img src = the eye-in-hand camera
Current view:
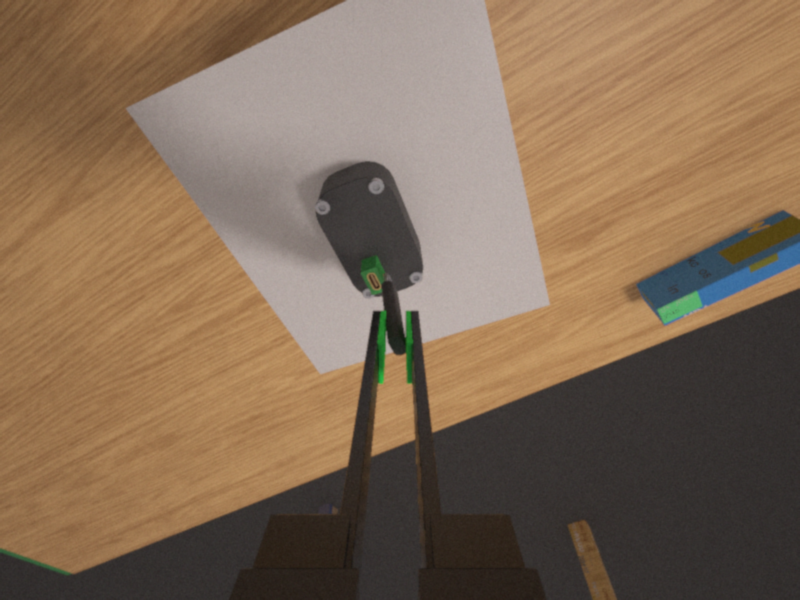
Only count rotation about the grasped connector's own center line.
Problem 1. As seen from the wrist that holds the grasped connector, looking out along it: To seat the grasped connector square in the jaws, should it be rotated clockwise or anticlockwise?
clockwise
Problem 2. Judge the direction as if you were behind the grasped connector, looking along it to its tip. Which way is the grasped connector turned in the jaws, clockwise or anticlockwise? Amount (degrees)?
anticlockwise, 20.2°
